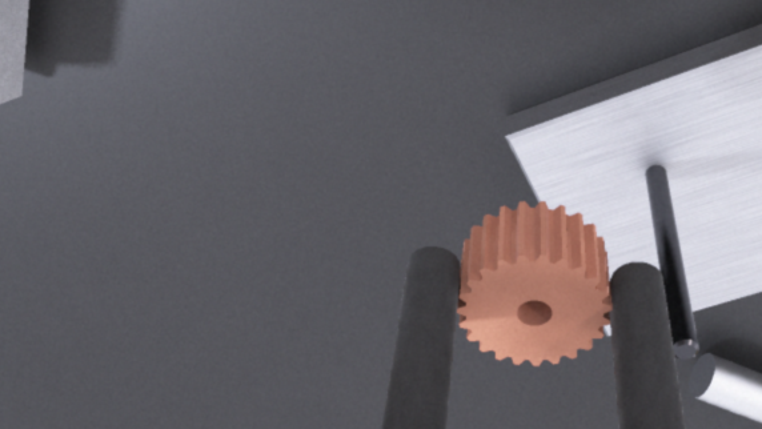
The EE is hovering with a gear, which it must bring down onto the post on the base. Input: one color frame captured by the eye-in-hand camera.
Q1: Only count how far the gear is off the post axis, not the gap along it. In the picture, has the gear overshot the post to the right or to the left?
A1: It has overshot to the left.
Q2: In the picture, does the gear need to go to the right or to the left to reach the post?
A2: It needs to go to the right.
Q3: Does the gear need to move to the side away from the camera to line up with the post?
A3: Yes
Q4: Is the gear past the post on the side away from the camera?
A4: No
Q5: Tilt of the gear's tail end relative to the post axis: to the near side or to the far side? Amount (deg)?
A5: far side, 2 degrees
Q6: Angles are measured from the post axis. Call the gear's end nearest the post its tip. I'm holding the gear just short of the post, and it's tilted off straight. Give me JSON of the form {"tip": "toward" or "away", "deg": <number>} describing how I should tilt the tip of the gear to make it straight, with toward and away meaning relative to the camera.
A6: {"tip": "away", "deg": 2}
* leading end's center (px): [534, 258]
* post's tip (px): [685, 351]
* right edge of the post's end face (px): [696, 351]
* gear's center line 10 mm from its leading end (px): [534, 299]
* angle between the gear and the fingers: 0 degrees
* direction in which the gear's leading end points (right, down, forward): [0.00, -0.65, 0.76]
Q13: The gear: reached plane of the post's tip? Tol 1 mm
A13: yes
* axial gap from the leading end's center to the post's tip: 0.6 mm
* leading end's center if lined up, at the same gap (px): [686, 354]
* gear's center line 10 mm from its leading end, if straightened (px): [534, 297]
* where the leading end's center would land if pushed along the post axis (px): [534, 256]
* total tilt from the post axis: 2 degrees
